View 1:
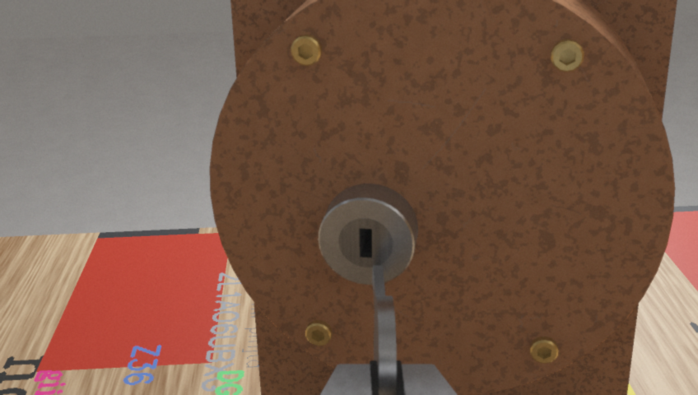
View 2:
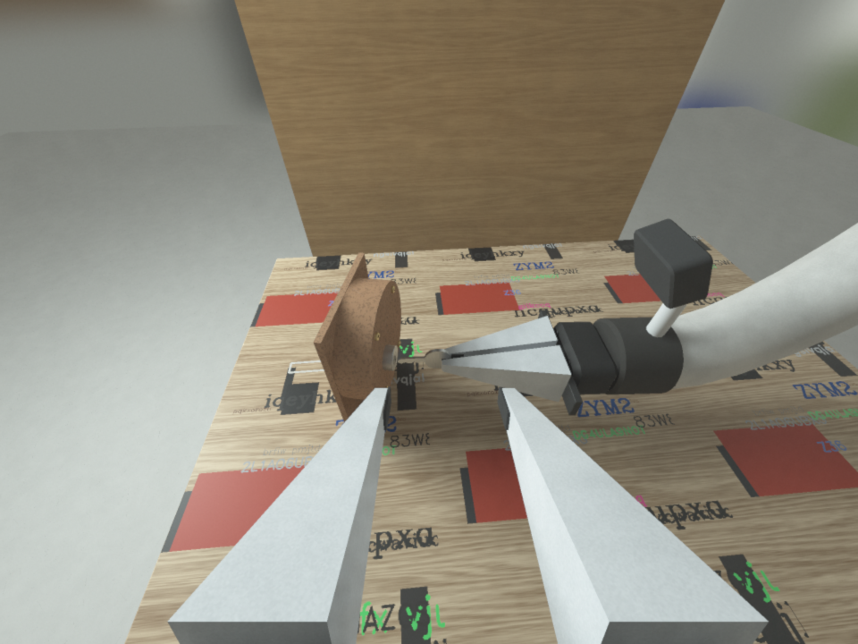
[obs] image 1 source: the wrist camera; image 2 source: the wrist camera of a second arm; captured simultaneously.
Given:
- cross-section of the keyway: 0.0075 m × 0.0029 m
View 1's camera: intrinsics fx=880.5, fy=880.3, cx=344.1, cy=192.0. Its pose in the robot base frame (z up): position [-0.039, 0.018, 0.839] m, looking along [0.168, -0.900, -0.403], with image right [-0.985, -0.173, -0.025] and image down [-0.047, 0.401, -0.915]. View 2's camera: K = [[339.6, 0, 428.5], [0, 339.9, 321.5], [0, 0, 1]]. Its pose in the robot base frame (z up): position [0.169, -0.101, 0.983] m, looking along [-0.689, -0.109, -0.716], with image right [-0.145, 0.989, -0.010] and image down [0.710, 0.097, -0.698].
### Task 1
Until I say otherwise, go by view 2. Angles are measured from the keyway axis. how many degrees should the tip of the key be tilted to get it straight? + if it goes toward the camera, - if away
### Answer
-5.3°
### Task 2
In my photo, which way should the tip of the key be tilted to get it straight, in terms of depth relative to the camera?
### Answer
Away from the camera
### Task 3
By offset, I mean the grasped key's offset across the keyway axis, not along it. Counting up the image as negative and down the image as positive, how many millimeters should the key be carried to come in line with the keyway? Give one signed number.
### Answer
-1.8 mm
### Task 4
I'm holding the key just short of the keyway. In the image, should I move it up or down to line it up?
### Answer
up
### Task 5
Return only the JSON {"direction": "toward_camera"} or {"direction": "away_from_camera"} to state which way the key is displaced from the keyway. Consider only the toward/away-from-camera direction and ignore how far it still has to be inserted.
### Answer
{"direction": "away_from_camera"}
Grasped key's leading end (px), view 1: [377, 272]
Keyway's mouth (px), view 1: [365, 243]
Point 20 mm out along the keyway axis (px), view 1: [351, 286]
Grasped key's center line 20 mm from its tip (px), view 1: [380, 316]
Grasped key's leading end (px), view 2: [397, 360]
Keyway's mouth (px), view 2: [395, 358]
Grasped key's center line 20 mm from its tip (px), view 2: [419, 359]
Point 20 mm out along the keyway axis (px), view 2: [417, 360]
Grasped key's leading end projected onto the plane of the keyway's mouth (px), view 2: [396, 360]
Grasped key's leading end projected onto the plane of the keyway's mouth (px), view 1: [377, 269]
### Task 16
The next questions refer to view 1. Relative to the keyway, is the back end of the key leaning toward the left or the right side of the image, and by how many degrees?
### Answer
Toward the right side, 9.5 degrees
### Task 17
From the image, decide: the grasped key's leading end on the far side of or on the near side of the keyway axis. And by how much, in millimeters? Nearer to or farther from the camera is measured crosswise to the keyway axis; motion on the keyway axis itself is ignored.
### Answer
Far side, 5.6 mm
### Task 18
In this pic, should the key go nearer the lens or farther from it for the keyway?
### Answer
Nearer
